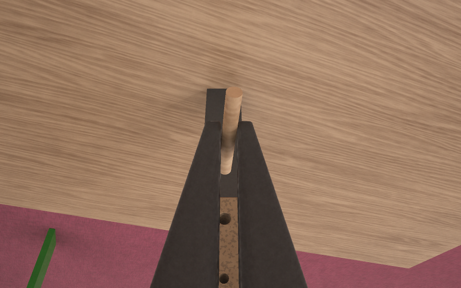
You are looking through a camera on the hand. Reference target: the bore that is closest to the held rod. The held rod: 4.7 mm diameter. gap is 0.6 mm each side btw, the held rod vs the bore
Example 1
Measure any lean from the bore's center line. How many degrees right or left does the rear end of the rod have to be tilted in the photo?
5° left.
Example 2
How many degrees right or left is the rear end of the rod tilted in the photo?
5° right.
